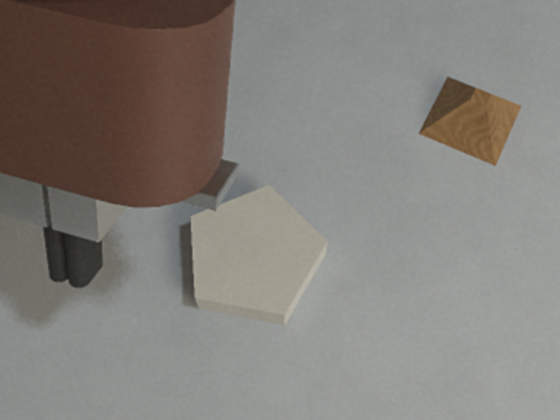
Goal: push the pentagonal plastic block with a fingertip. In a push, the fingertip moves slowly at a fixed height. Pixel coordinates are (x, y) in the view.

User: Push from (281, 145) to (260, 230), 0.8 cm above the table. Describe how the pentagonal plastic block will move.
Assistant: It slides along with almost no turn.
